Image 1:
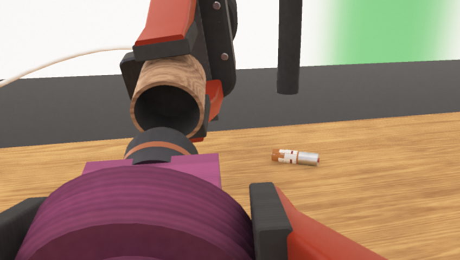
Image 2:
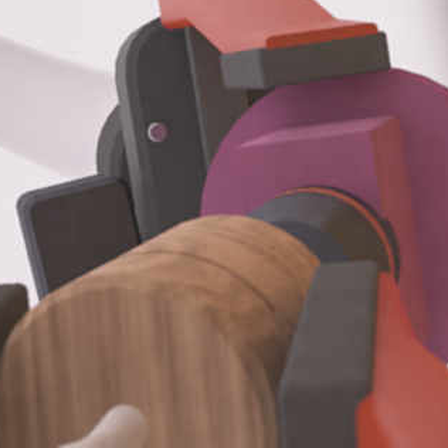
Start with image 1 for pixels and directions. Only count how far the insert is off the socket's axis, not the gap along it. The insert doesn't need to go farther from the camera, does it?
Yes, it does.
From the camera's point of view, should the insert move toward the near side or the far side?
Toward the far side.
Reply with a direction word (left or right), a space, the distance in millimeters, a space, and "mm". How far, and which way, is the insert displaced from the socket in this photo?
right 1.1 mm
